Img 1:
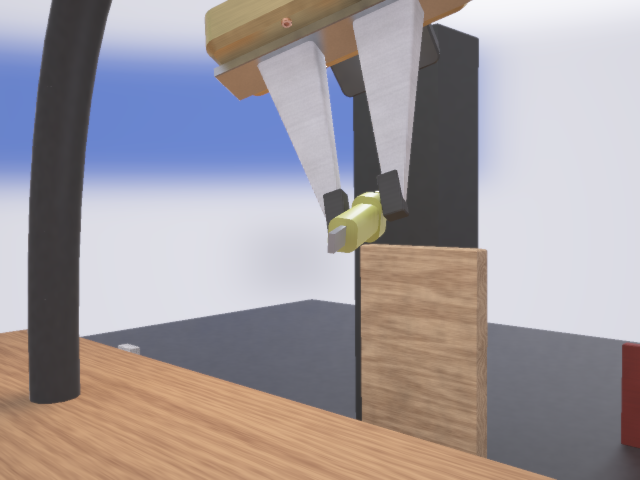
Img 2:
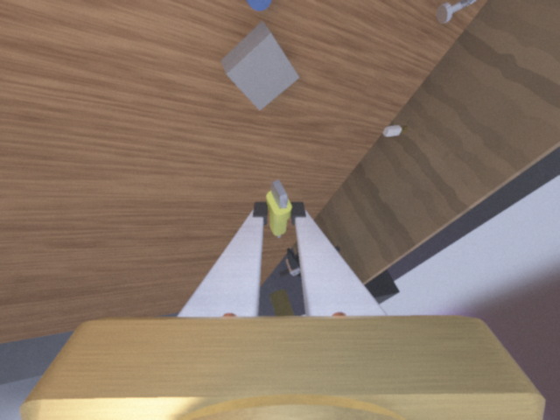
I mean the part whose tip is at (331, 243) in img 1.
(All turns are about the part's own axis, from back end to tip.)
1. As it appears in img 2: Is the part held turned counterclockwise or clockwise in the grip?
Counterclockwise
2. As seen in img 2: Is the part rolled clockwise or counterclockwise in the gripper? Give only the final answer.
Counterclockwise
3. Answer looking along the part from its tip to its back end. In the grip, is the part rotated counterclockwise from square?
No
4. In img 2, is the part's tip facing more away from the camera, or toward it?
Away
